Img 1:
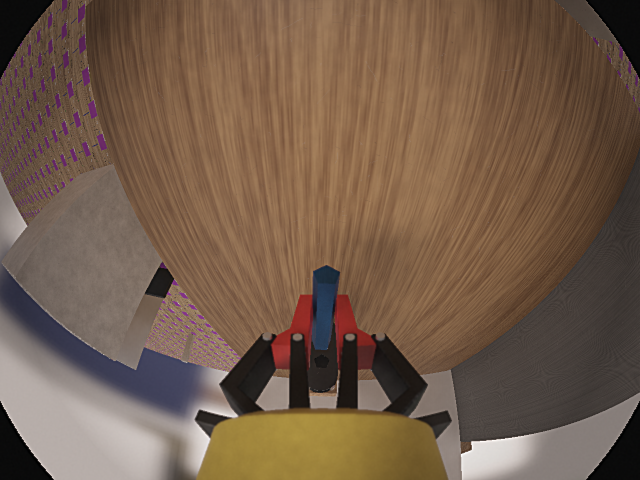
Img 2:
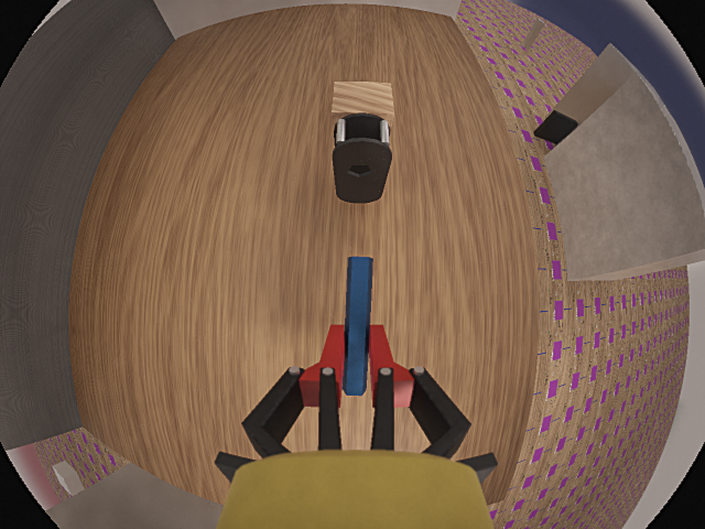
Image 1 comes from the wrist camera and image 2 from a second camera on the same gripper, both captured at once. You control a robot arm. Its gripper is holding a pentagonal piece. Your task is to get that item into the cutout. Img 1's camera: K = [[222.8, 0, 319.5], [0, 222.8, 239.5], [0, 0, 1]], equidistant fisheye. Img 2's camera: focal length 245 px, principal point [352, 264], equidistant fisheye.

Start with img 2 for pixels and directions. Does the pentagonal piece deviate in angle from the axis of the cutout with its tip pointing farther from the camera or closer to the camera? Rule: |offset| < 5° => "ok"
closer
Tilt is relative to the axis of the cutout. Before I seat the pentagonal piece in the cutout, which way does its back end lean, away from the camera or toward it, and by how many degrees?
Away from the camera, by 6 degrees.
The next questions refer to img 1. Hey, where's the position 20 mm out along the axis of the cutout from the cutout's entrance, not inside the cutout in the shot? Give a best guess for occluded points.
[321, 356]
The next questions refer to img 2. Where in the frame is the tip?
[360, 257]
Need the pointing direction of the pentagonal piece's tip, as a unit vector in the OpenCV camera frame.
[0.04, -1.00, 0.06]
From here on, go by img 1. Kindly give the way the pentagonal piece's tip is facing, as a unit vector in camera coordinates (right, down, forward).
[-0.03, 0.80, 0.61]
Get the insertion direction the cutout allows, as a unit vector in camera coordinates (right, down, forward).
[0.00, 0.73, 0.69]
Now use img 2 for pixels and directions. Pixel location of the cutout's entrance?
[359, 171]
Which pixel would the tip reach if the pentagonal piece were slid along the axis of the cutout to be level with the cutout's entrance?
[360, 171]
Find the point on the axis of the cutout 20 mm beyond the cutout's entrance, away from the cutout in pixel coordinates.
[359, 197]
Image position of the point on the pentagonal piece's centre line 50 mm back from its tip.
[356, 340]
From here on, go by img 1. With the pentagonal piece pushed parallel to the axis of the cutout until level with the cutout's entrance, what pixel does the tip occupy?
[321, 360]
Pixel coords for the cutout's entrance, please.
[321, 361]
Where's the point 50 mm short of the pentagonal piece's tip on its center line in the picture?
[323, 310]
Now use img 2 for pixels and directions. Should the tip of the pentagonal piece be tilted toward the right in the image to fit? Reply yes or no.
no
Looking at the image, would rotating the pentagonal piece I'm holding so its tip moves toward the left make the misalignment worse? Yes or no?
No
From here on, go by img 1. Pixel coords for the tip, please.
[321, 342]
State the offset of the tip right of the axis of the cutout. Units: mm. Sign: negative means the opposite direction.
-0.8
